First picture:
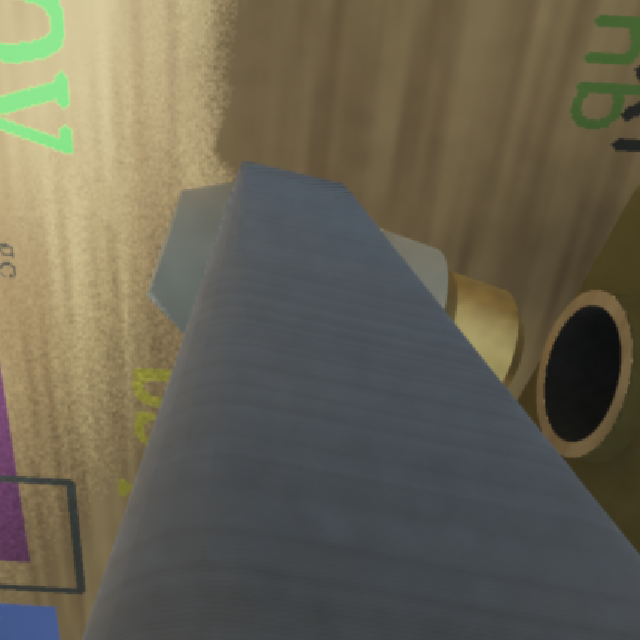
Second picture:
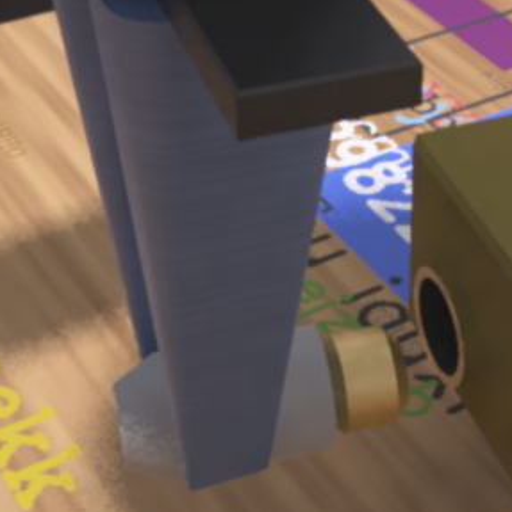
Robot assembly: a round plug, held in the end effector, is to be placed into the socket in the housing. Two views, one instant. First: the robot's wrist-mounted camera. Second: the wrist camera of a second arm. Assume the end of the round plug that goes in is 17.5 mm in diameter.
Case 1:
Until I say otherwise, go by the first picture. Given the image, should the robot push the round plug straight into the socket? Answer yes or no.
No. Tilt the round plug's rear end 5.9° toward the bottom of the picture and 3.4° away from the viewer, pivoting on its tip. Move the round plug 6 mm toward the viewer. Then slide it straight in.
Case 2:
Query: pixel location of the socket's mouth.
(579, 372)
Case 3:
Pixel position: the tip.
(498, 355)
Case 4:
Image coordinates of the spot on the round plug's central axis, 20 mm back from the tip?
(366, 310)
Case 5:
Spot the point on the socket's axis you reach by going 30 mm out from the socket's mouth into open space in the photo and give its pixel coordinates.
(360, 324)
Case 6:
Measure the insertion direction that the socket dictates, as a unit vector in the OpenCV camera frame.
[0.97, 0.21, 0.10]
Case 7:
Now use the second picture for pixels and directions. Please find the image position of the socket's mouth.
(438, 326)
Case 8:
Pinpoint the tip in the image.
(400, 371)
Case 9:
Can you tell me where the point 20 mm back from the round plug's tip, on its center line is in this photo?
(287, 393)
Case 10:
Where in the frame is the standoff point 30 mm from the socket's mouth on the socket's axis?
(276, 370)
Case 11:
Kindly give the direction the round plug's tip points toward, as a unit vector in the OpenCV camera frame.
[0.94, -0.14, 0.31]
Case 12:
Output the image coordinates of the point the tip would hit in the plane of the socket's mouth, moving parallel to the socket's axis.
(444, 359)
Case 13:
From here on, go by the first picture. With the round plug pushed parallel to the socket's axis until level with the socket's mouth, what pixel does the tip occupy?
(557, 368)
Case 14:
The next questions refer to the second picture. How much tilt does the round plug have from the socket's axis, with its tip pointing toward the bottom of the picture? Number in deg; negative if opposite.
4.5
